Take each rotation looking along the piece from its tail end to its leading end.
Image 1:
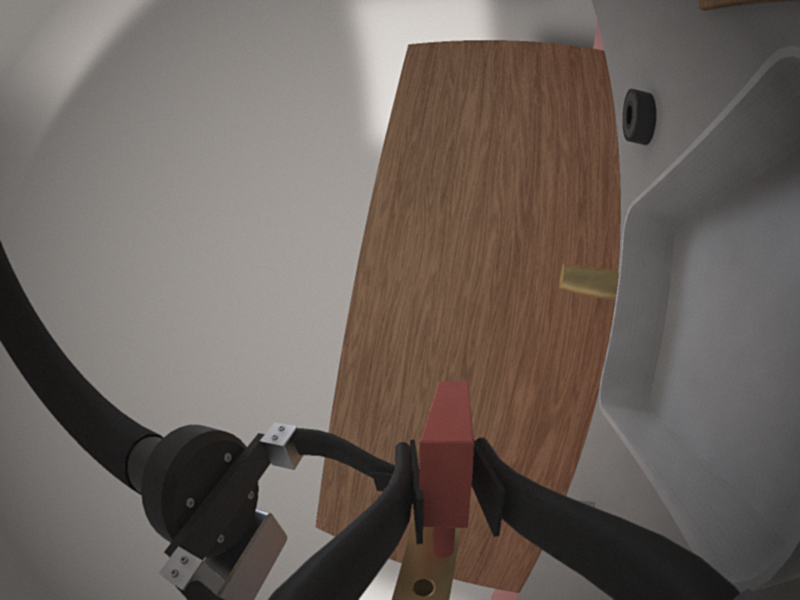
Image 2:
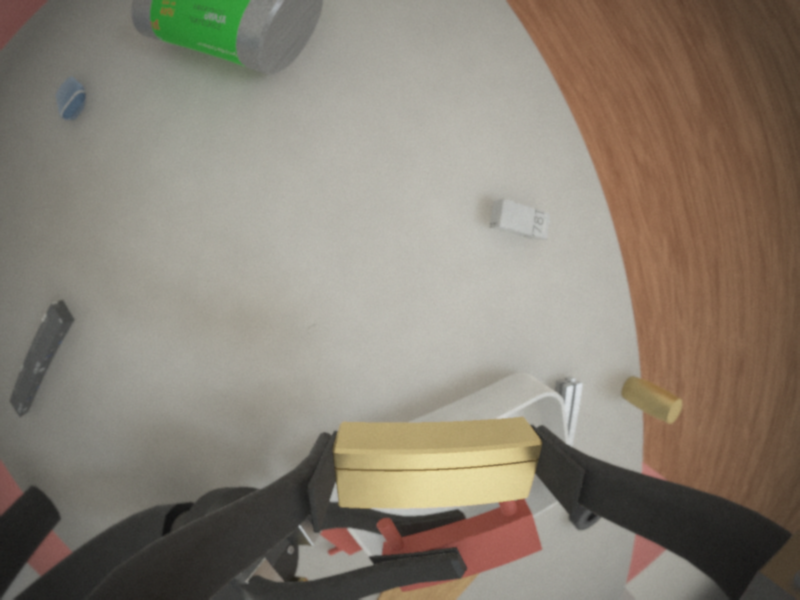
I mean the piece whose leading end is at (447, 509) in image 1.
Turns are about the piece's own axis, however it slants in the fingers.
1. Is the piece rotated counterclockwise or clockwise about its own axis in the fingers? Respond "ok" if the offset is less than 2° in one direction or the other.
clockwise
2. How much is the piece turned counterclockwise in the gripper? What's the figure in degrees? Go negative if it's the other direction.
-11
